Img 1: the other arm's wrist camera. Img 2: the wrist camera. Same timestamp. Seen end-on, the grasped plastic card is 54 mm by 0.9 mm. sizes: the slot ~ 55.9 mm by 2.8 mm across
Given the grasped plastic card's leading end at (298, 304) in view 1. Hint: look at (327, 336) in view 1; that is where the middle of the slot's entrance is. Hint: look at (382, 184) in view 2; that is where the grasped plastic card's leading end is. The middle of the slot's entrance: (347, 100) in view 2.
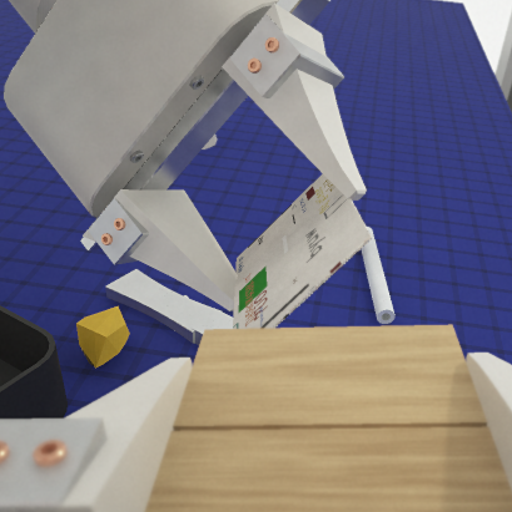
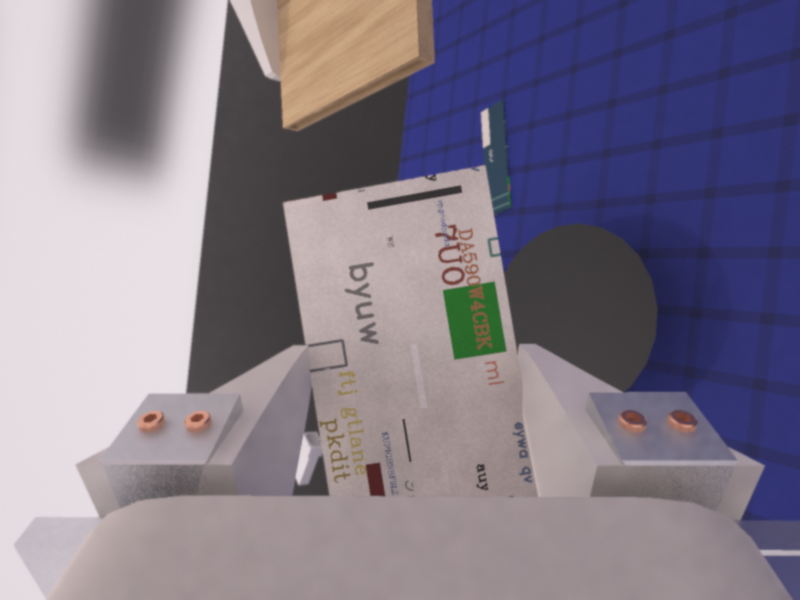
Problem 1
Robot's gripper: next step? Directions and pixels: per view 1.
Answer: Swing the grasped plastic card's rear end 6° right and 4° to the near side, pivoting on its leading end. Twist it 42° counterclockwise, as seen from its rear end. Move the grasped plastic card 7.7 mm right and 4.5 mm to the near side. Then push it straight in.
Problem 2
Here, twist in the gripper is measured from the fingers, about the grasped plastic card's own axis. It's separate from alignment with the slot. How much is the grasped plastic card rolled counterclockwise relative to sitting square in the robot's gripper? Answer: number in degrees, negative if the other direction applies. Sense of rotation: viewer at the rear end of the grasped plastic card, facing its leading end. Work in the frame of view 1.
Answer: +3
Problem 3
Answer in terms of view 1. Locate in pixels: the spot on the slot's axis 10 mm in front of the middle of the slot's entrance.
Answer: (327, 315)
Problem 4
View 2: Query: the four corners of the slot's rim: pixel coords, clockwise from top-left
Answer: (288, 127), (418, 59), (427, 63), (296, 129)
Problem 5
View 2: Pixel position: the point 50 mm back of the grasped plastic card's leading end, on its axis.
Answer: (413, 372)
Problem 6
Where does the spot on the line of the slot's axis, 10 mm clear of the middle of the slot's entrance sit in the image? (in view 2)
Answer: (349, 137)
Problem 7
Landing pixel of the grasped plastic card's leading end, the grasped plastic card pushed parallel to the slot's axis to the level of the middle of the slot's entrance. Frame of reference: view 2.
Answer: (378, 94)
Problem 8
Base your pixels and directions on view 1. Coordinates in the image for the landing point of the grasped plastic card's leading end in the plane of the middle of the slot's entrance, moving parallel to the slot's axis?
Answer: (295, 351)
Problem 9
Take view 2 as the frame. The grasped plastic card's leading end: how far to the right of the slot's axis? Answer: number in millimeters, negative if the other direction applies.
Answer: +8.2
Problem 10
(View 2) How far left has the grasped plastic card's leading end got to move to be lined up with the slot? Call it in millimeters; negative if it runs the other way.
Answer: +8.2
